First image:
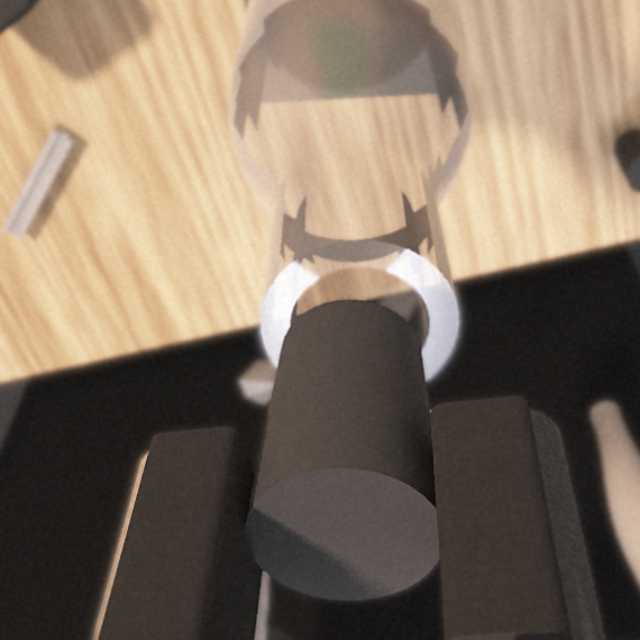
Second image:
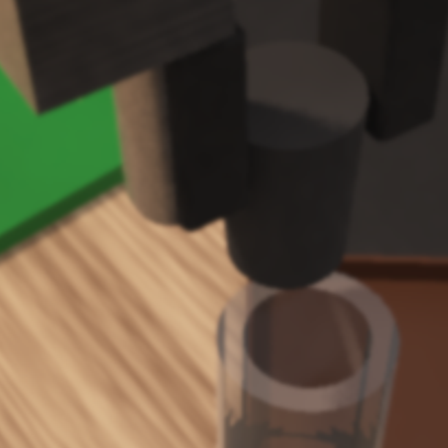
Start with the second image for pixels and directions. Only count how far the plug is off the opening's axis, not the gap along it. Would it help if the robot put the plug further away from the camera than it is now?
No
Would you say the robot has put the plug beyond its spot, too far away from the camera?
Yes
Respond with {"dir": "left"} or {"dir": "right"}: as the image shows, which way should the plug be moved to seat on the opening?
{"dir": "right"}
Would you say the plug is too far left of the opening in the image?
Yes
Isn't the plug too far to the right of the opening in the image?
No
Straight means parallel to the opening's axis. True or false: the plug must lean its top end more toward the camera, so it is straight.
False
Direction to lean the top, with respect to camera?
Away from the camera.
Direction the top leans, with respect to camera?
Toward the camera.
